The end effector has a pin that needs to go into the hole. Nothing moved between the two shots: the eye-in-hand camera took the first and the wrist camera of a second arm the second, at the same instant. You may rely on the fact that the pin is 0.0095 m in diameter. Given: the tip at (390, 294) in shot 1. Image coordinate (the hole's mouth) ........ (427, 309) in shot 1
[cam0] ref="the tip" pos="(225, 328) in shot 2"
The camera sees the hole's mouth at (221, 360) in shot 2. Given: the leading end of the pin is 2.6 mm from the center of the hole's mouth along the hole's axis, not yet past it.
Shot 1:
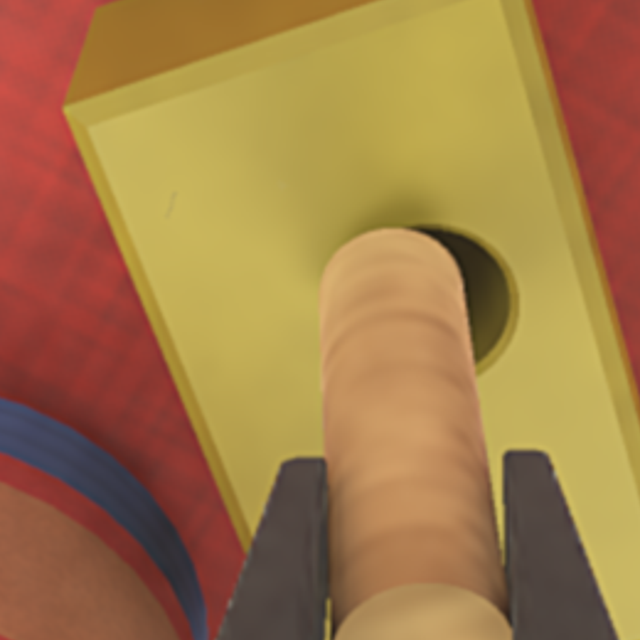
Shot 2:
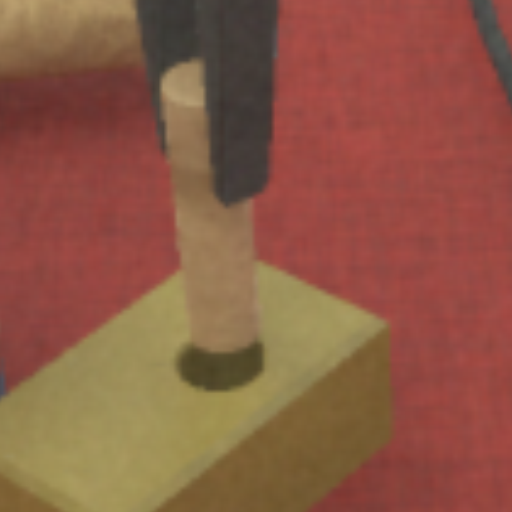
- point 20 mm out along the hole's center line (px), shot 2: (211, 237)
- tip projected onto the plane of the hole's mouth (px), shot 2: (226, 343)
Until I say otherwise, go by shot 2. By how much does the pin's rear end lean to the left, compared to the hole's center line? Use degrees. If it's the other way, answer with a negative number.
1
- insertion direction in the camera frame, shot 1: [0.06, -0.59, 0.81]
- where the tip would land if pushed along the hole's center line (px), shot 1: (390, 278)
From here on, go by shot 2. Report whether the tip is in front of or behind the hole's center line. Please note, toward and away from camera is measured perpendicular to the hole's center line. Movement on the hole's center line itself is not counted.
behind
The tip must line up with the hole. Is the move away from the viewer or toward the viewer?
toward
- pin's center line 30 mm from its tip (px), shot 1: (413, 550)
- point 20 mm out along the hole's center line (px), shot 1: (434, 455)
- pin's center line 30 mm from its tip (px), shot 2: (206, 147)
